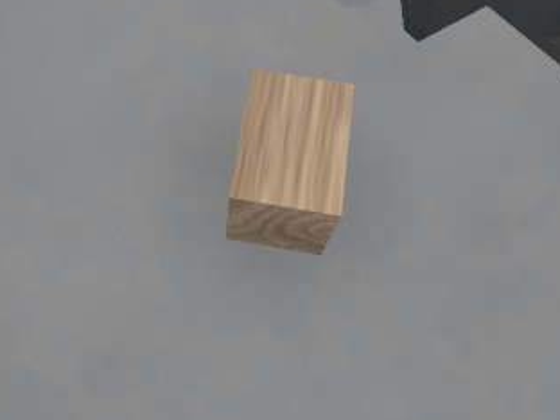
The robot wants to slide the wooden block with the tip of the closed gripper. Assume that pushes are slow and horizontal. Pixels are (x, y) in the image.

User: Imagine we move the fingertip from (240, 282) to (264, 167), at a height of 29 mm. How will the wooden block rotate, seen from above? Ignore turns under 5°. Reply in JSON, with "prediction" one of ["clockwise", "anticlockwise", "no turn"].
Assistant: {"prediction": "clockwise"}
